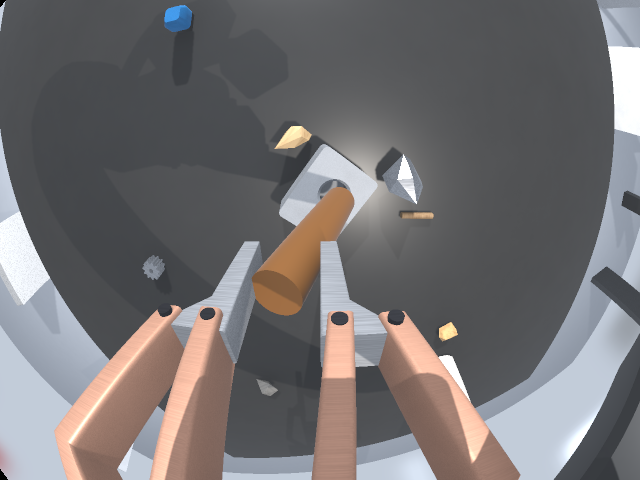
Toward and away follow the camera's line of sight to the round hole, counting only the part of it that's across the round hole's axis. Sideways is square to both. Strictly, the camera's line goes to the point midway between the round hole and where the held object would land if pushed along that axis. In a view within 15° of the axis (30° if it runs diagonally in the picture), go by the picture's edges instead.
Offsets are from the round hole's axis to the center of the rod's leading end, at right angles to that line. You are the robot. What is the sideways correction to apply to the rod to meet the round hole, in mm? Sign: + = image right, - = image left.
-1.5 mm

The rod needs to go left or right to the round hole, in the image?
Left

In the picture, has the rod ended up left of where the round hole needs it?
No

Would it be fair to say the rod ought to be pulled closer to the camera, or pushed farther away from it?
pulled

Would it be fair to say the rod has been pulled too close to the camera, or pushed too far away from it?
pushed

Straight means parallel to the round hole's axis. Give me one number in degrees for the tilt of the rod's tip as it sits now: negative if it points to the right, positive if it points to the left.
-21°

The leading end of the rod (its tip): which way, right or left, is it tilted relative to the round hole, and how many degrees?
Right, 21°
